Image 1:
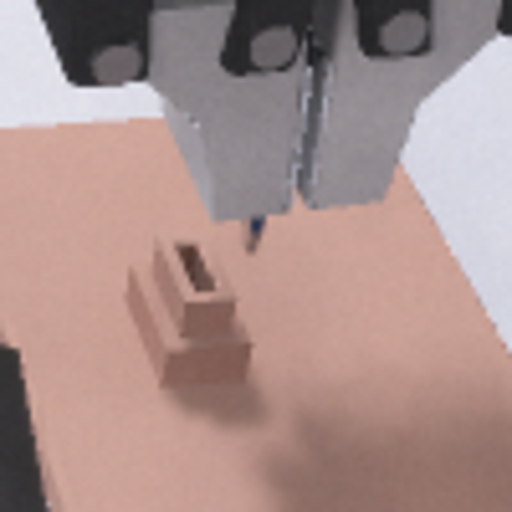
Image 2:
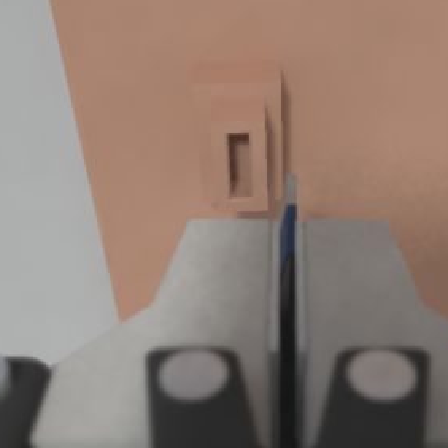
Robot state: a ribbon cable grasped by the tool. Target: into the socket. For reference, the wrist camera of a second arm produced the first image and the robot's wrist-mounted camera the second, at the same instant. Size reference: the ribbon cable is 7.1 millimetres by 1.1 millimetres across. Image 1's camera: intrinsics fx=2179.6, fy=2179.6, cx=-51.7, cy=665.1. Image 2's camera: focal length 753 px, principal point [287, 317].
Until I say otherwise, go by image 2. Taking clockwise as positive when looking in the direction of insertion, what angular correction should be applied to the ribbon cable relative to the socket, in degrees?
-8.4°
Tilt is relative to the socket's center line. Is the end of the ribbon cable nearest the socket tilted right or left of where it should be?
right
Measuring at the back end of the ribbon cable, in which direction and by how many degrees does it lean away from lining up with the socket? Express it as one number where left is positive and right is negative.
+3.4°
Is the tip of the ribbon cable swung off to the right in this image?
Yes.
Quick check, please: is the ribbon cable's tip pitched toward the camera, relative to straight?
Yes
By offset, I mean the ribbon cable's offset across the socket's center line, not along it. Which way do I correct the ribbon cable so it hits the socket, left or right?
left
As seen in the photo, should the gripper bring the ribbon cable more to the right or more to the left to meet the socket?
It should bring it more to the left.
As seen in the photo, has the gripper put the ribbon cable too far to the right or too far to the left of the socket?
It has put it too far to the right.
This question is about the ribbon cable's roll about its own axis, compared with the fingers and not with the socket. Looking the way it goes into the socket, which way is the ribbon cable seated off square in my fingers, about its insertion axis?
Clockwise
